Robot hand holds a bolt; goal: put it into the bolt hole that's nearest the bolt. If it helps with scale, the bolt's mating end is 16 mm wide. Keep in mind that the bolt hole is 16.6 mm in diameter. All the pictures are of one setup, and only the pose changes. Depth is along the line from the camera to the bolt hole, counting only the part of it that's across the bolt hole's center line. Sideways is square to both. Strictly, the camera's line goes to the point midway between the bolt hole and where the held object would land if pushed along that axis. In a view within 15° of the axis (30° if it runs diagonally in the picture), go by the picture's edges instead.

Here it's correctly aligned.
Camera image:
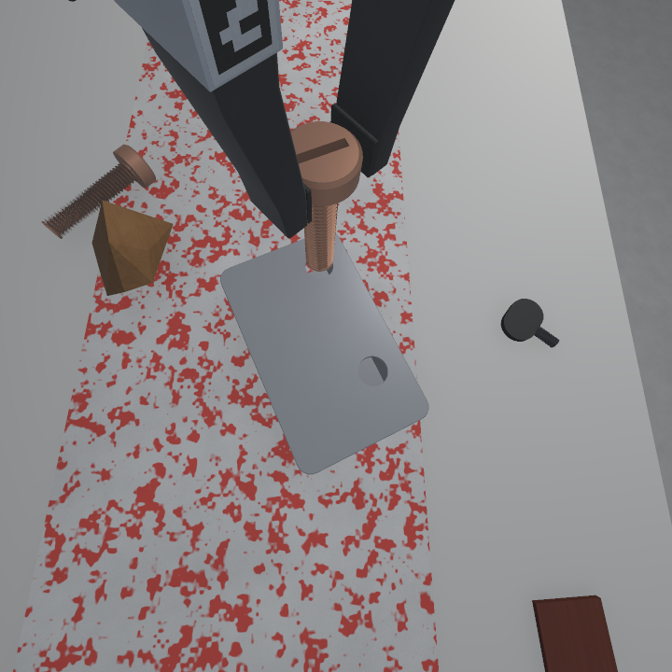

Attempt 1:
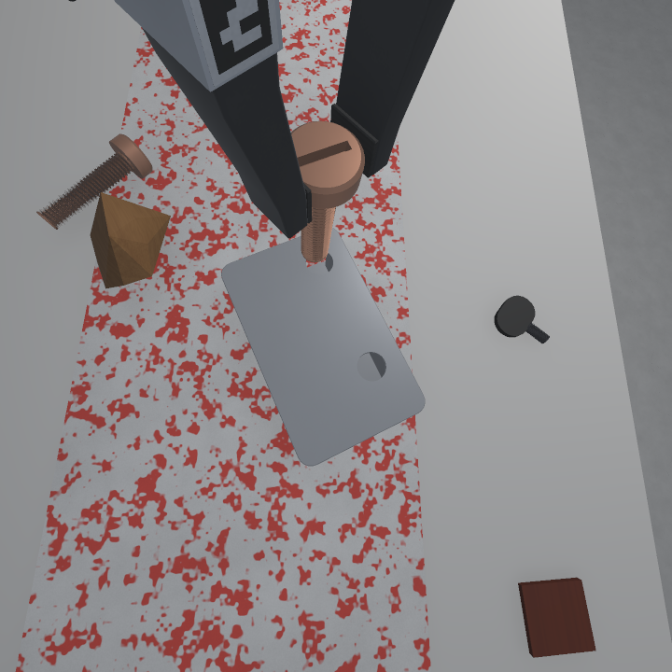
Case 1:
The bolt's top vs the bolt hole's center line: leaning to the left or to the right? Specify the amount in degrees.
1° right
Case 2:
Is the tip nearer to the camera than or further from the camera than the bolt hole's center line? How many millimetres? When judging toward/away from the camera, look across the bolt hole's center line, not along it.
2 mm further
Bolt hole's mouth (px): [319, 262]
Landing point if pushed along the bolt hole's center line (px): [314, 258]
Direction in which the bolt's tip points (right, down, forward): [-0.09, 0.21, 0.97]

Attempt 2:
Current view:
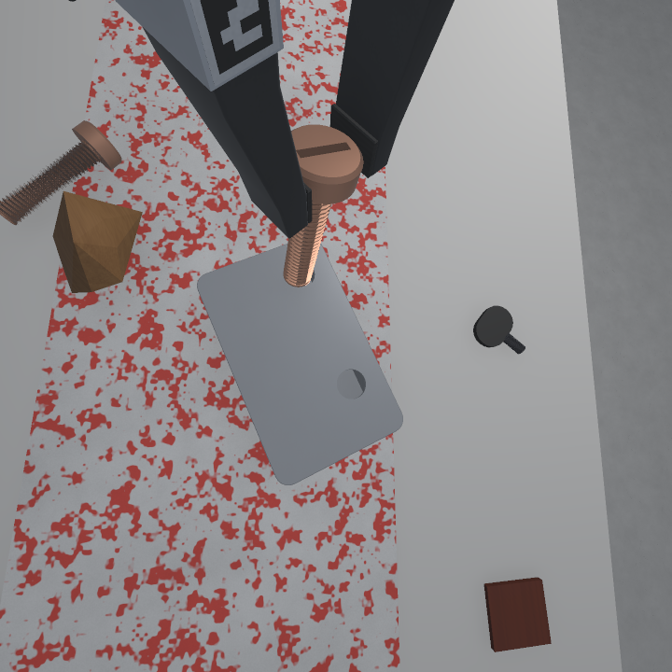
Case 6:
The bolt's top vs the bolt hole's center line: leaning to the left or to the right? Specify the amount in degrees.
4° right
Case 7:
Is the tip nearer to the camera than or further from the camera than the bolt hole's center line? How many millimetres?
4 mm nearer
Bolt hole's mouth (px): [300, 274]
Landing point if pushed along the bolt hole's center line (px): [296, 280]
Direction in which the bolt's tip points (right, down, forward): [-0.21, 0.43, 0.88]

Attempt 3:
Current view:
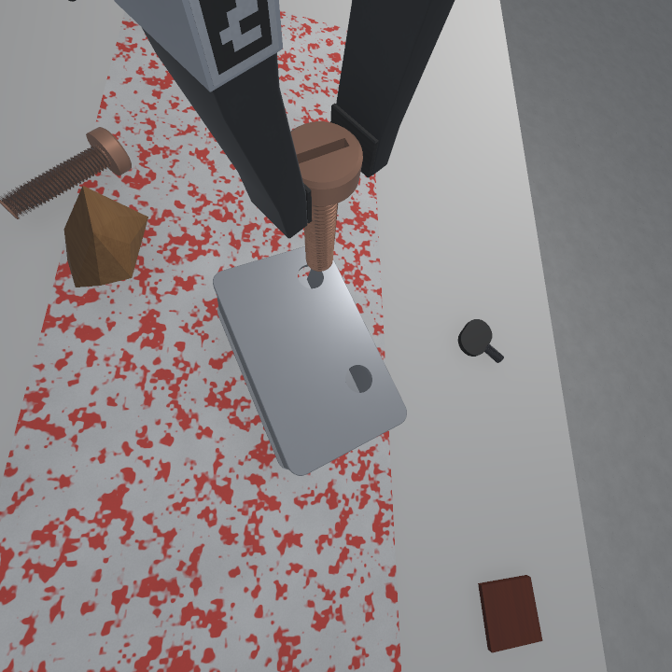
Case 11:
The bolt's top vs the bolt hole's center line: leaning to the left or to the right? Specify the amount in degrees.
11° left
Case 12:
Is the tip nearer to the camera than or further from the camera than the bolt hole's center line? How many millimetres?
2 mm further
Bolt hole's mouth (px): [310, 276]
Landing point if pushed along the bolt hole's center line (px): [312, 274]
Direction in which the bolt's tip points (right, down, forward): [-0.04, 0.30, 0.95]

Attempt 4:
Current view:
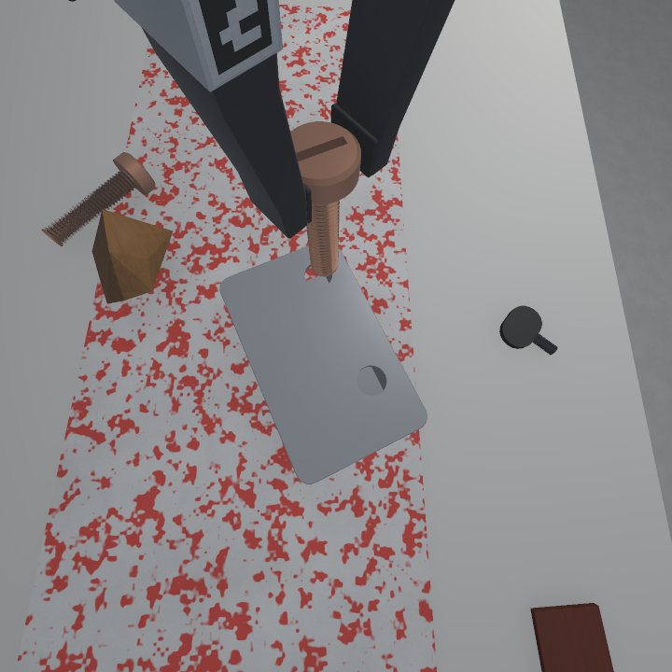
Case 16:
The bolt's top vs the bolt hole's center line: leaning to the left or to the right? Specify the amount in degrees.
3° left
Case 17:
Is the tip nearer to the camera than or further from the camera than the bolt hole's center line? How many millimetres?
1 mm further
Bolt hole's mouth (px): [318, 274]
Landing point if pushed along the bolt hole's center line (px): [324, 272]
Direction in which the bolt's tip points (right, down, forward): [0.00, 0.35, 0.94]

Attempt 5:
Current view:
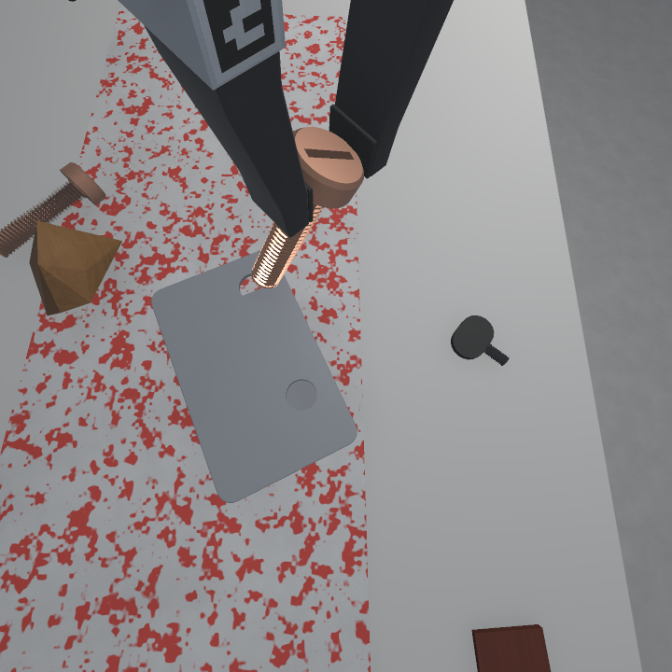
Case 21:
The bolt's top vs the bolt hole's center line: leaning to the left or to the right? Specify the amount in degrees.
26° right
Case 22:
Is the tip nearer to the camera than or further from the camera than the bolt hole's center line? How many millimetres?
5 mm nearer
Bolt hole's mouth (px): [253, 286]
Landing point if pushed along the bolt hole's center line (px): [269, 289]
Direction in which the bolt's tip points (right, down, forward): [-0.44, 0.43, 0.78]

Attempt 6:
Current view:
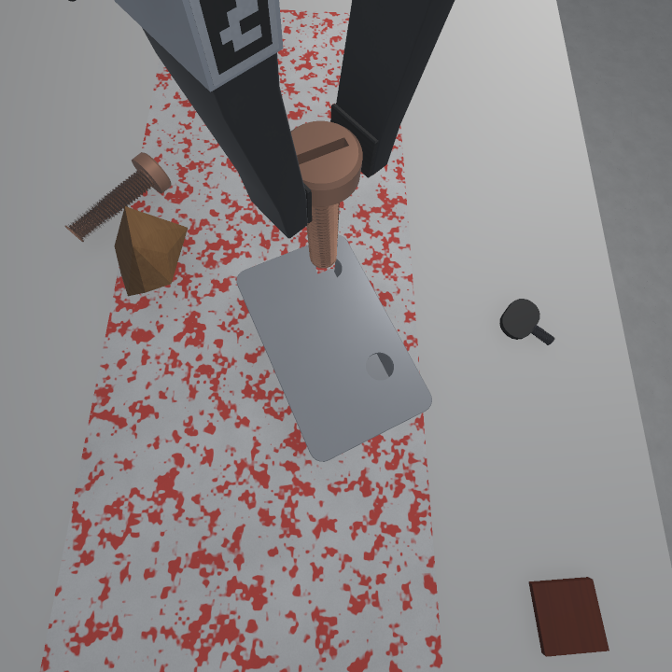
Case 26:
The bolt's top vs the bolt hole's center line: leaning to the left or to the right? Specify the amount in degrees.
2° left
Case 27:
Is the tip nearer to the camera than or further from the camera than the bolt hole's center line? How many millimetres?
3 mm nearer
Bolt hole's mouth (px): [329, 268]
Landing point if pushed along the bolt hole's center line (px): [322, 272]
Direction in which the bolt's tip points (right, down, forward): [-0.02, 0.27, 0.96]

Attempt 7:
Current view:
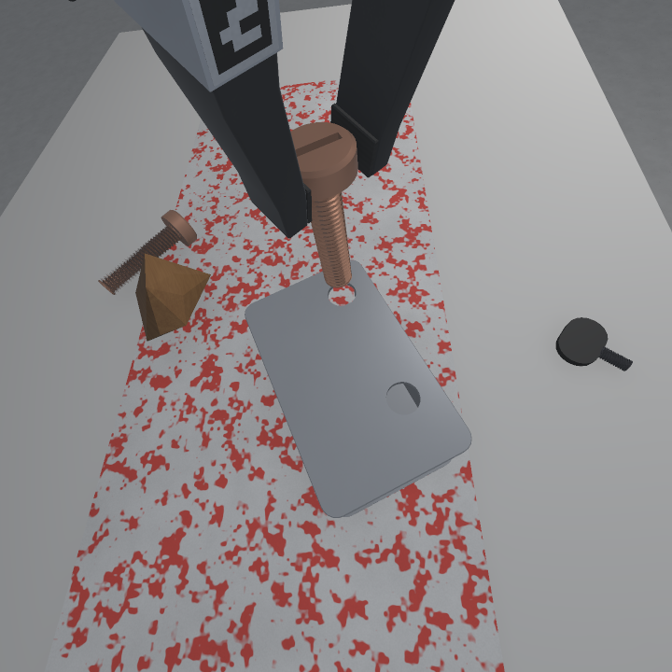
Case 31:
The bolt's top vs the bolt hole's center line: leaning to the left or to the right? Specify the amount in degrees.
0°
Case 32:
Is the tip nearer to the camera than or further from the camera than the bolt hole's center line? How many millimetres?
4 mm further
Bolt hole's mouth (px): [341, 293]
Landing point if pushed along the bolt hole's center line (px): [340, 287]
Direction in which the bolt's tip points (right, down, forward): [0.12, 0.46, 0.88]
